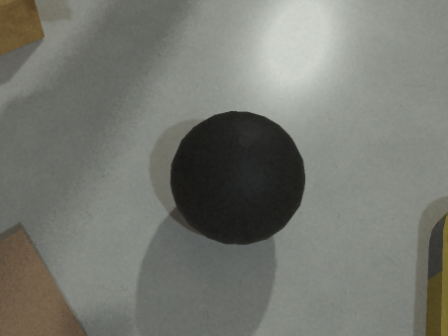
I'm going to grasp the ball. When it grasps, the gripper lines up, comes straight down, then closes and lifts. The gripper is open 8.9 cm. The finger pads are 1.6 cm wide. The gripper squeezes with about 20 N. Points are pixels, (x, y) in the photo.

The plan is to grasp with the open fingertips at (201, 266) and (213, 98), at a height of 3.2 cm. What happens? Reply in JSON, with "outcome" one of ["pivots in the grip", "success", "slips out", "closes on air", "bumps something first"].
{"outcome": "success"}
